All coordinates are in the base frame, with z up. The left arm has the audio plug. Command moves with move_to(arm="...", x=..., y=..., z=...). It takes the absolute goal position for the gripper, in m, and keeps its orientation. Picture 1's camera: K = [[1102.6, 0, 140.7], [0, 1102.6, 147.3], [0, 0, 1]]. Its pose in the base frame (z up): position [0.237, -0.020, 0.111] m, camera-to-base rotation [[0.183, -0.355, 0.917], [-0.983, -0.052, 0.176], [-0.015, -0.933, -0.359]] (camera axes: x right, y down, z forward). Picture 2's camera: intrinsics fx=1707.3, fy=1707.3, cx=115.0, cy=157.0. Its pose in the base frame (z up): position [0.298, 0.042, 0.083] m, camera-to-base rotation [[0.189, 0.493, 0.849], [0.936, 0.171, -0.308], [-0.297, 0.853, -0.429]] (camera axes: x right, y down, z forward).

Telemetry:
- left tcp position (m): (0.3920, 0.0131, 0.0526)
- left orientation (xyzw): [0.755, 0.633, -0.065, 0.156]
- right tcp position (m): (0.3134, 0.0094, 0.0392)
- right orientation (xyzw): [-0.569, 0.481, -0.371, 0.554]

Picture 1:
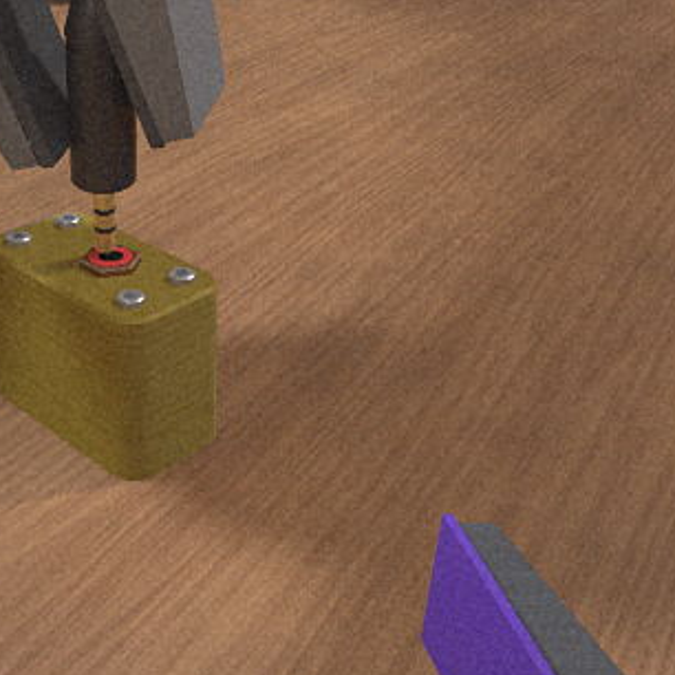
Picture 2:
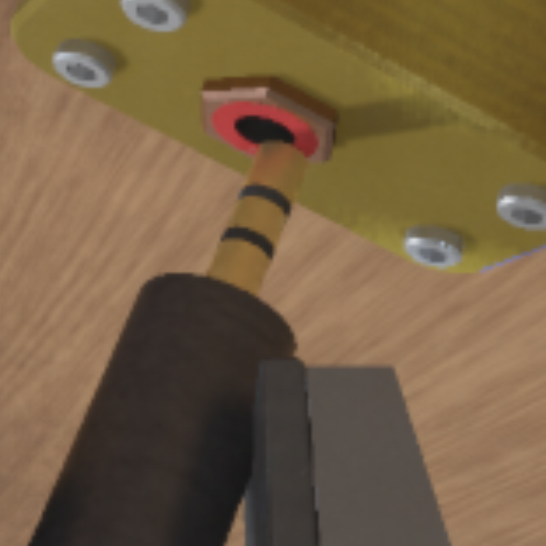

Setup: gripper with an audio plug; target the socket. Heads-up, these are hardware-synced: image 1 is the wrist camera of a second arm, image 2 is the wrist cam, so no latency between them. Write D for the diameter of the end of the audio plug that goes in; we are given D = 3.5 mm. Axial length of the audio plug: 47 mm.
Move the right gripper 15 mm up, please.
move_to(arm="right", x=0.3134, y=0.0094, z=0.0542)

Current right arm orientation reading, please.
[-0.569, 0.481, -0.371, 0.554]

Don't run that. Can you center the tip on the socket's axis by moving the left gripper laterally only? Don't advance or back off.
move_to(arm="left", x=0.3902, y=0.0118, z=0.0526)
